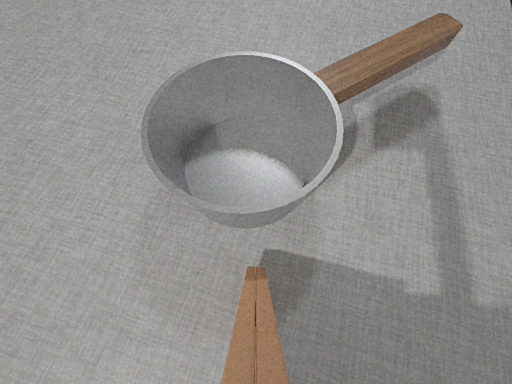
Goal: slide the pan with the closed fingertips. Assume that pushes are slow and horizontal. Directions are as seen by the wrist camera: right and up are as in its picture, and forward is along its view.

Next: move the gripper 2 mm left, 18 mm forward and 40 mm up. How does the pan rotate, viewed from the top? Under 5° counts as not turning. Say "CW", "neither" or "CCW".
neither
